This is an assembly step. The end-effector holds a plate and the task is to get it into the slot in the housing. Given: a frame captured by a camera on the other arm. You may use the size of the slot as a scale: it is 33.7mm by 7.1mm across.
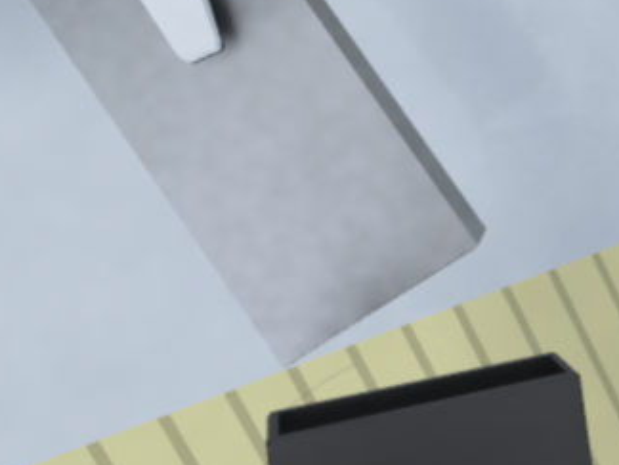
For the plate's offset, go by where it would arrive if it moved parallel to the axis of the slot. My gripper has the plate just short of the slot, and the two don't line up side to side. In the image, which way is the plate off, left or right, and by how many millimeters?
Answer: Left, 3.4 mm

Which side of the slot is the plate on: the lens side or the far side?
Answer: the far side

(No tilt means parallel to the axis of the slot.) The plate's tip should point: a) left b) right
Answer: a

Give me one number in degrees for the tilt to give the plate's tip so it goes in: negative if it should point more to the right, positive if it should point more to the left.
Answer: +28°

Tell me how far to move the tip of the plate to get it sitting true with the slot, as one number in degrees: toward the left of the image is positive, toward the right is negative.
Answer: 28°
